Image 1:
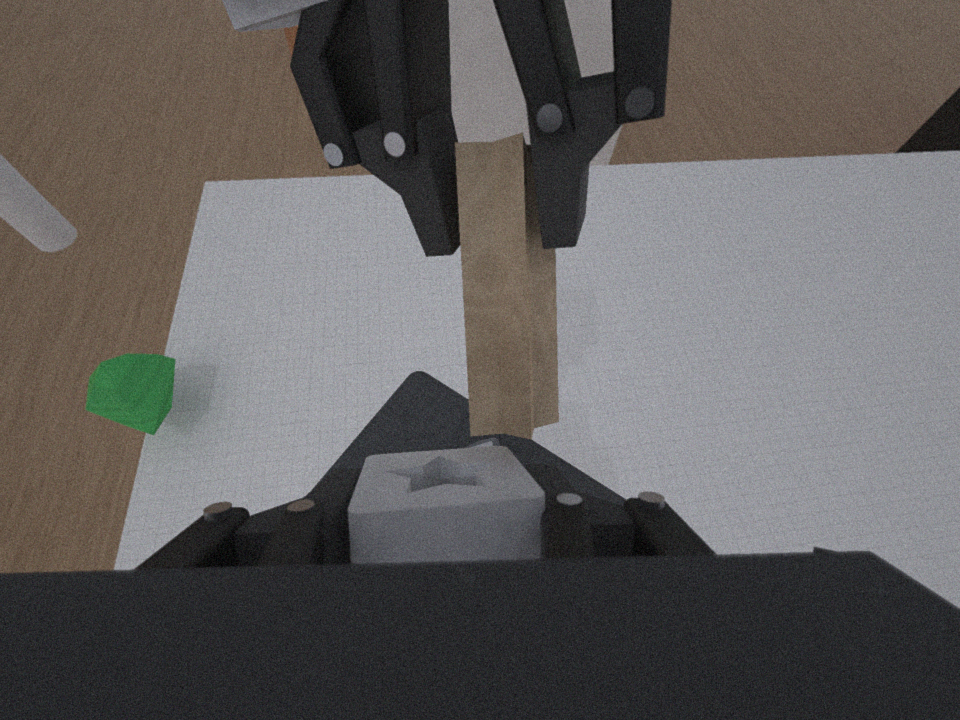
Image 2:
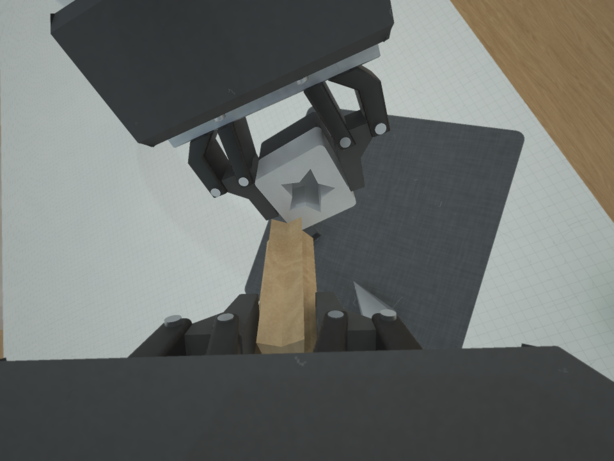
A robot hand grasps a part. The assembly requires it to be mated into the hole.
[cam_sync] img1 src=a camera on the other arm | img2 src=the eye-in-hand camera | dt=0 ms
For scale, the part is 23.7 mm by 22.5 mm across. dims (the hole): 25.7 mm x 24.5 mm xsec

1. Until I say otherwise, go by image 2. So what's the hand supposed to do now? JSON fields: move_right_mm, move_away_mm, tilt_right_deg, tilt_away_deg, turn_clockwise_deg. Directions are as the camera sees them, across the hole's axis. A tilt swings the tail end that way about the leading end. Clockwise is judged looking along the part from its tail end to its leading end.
{"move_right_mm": 9.7, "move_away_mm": -19.5, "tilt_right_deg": 1, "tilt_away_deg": 5, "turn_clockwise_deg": -25}
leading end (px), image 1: x=510, y=424
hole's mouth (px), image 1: x=443, y=472
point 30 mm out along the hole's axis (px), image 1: x=437, y=337
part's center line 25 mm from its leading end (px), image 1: x=506, y=326
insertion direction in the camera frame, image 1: [0.03, 1.00, 0.07]
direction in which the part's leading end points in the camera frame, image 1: [0.05, 0.99, 0.16]
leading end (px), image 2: x=289, y=234
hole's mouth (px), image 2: x=307, y=193
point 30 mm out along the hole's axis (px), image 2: x=310, y=236
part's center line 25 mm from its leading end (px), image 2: x=287, y=269
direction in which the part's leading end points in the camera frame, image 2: [-0.03, -0.60, 0.80]
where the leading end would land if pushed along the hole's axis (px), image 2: x=289, y=224
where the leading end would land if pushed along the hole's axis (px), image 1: x=510, y=452
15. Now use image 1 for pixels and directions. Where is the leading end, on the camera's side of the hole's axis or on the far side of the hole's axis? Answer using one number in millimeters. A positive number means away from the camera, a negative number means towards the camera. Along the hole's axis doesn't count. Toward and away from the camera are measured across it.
14.6
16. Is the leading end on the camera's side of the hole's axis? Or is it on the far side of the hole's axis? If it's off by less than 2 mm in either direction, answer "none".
far side
